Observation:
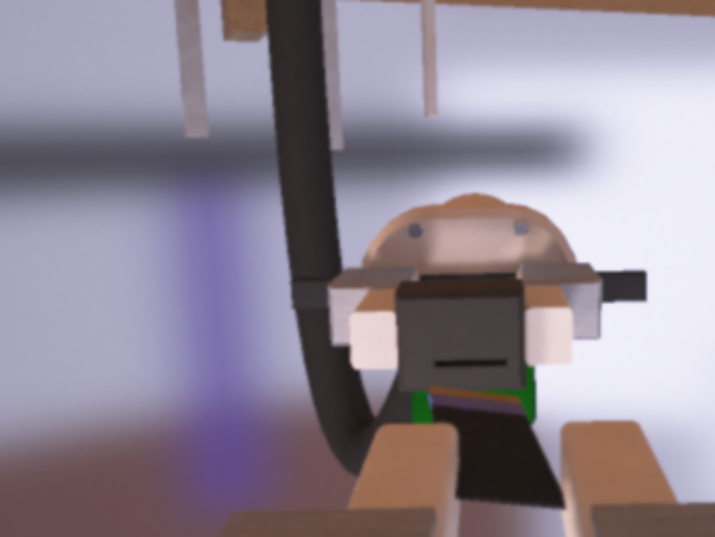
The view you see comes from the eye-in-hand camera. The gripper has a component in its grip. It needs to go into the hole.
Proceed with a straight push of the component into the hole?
Not yet. Tilt the component's tail end 7 degrees left, pivoting on its tip. Turn it 11 degrees counterclockwise, as seen from its tail end. Shift the component 1.1 mm left and 7.2 mm away from the camera. Then guide it straight in.
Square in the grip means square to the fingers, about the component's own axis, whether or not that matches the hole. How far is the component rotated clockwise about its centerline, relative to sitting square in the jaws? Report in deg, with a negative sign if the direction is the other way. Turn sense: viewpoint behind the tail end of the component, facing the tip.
11
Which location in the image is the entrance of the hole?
(470, 363)
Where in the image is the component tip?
(473, 393)
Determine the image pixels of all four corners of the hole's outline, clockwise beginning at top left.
(434, 360), (506, 359), (506, 365), (434, 366)
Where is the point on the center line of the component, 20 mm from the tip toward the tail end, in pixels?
(485, 433)
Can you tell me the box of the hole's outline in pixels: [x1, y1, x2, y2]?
[434, 359, 506, 366]
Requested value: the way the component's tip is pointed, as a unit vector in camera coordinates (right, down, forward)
[-0.12, -0.17, 0.98]
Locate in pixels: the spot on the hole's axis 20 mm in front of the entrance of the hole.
(468, 389)
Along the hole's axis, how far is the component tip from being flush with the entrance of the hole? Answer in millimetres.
43.1 mm
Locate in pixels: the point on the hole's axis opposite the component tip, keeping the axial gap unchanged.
(464, 429)
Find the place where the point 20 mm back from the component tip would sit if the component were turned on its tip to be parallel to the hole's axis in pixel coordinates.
(470, 434)
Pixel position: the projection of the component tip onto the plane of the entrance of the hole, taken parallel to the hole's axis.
(477, 335)
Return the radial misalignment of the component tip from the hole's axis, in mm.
7.3
